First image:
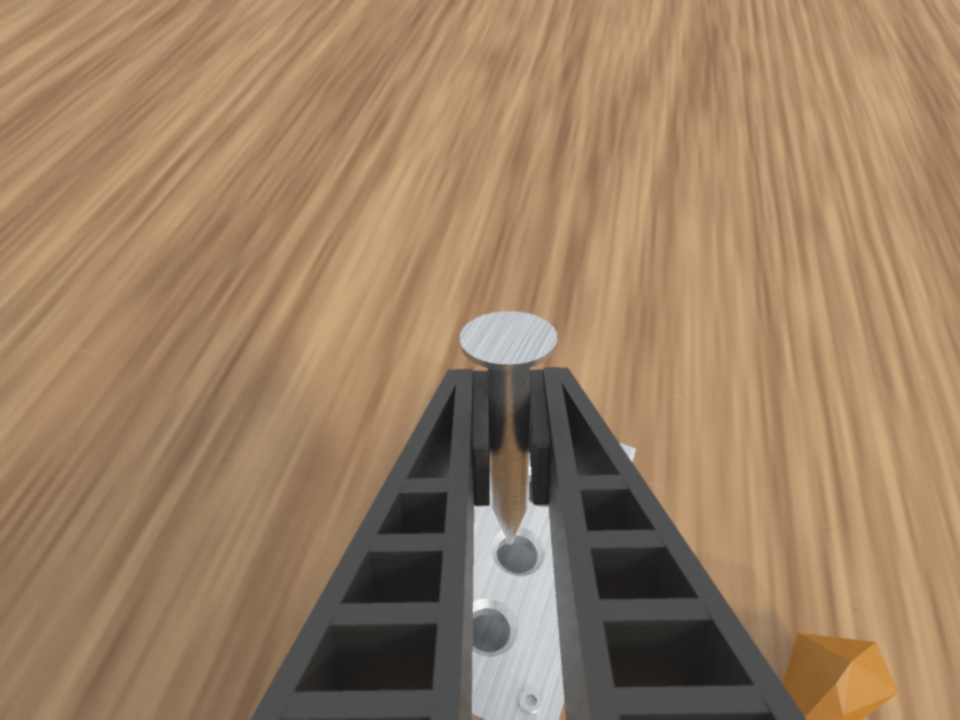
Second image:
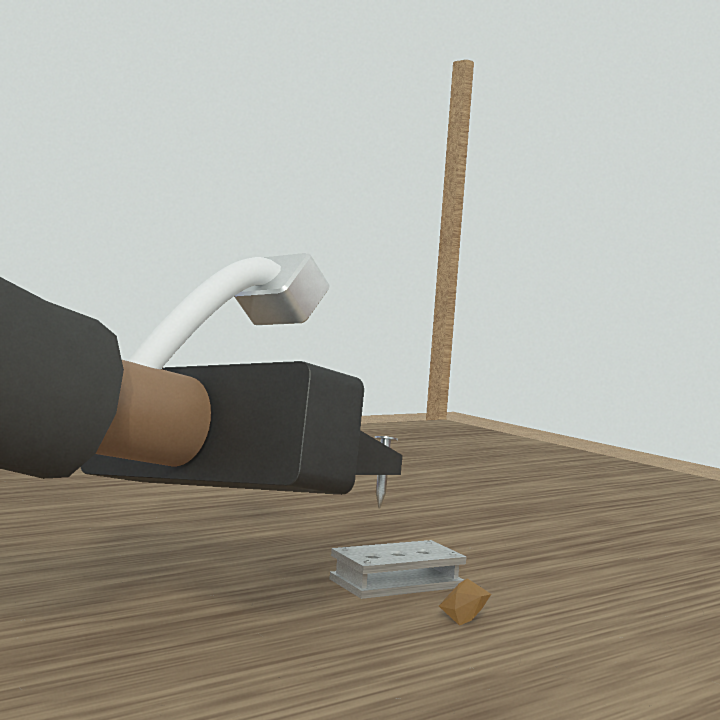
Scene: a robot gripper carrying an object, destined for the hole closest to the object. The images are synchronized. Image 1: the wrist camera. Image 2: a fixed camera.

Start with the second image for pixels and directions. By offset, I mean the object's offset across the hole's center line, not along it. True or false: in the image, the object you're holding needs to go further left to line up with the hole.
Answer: True

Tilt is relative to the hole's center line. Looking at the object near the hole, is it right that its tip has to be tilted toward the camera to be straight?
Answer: No

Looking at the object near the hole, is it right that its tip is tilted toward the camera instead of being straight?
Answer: Yes

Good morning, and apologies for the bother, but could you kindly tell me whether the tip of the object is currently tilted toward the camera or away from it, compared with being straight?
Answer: Toward

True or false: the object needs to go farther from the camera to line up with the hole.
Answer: False
